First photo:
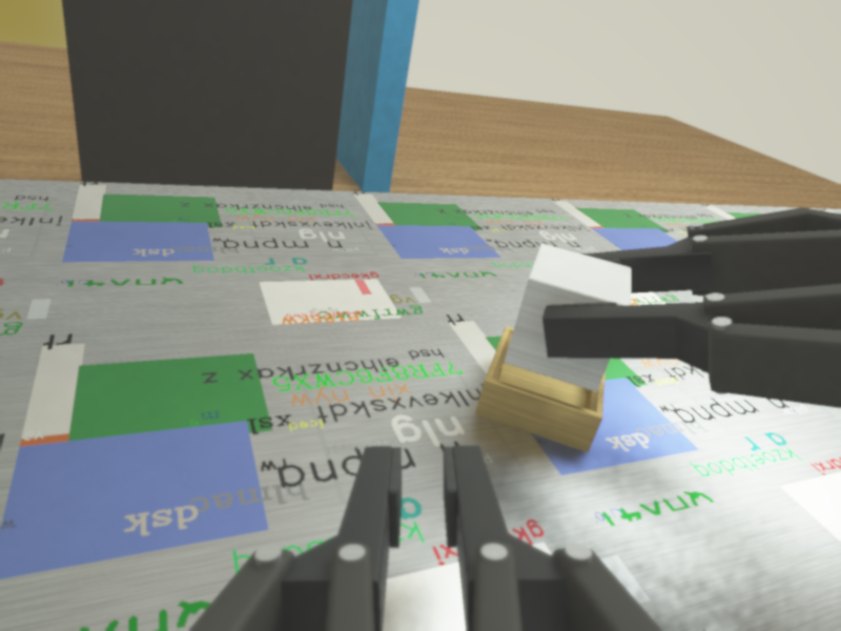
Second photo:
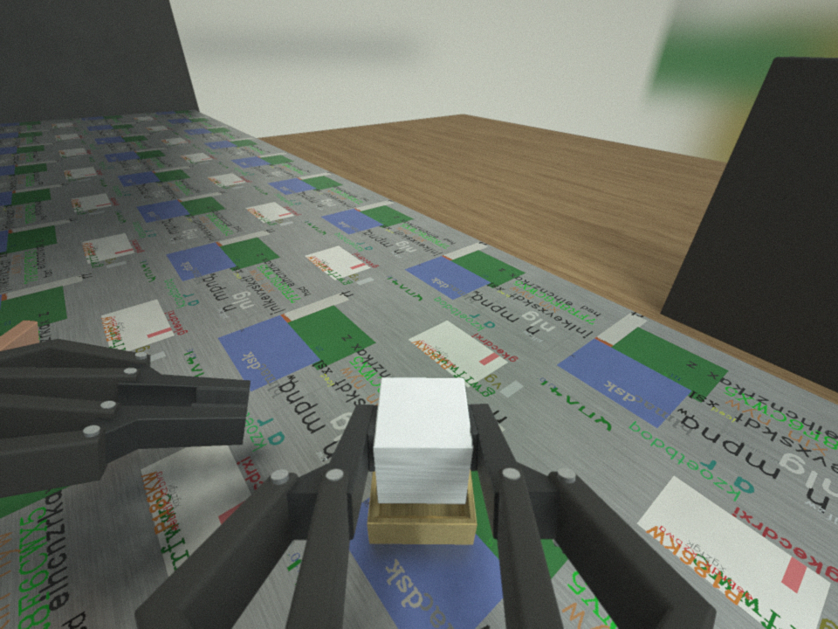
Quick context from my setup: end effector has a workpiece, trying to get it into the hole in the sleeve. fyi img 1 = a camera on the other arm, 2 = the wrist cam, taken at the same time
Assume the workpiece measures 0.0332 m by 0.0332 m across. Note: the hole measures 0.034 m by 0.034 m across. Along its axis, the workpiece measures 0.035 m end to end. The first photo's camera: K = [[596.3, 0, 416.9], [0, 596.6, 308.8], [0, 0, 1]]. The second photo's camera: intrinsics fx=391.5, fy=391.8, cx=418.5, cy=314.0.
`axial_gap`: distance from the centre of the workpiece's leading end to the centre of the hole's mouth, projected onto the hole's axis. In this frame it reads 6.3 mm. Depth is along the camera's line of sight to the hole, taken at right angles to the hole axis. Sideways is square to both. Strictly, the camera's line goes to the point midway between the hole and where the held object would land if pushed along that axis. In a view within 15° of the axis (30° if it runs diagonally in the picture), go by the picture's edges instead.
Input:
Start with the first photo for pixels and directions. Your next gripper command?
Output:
It's lined up and straight, so guide it straight in.
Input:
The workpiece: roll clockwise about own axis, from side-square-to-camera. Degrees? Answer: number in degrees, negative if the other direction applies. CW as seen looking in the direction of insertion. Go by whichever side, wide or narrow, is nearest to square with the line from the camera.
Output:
-3
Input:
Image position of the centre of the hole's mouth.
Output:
[549, 367]
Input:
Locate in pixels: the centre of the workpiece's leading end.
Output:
[554, 354]
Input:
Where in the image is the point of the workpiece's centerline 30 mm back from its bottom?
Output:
[578, 284]
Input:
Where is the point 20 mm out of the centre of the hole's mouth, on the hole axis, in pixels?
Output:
[565, 322]
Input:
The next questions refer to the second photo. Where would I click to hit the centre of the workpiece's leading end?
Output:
[421, 465]
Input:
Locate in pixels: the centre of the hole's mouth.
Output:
[421, 474]
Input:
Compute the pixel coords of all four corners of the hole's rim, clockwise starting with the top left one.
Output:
[384, 440], [458, 441], [465, 513], [378, 512]
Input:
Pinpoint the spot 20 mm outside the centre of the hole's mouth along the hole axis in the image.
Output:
[422, 444]
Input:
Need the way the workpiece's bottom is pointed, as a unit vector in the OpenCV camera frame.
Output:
[-0.01, 0.82, 0.57]
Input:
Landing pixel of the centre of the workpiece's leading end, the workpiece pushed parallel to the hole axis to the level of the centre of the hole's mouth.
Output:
[421, 474]
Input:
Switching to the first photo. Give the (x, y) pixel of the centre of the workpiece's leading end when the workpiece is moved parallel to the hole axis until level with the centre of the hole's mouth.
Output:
[550, 367]
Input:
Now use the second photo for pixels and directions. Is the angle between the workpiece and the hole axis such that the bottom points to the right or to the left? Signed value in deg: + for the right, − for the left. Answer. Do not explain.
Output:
0
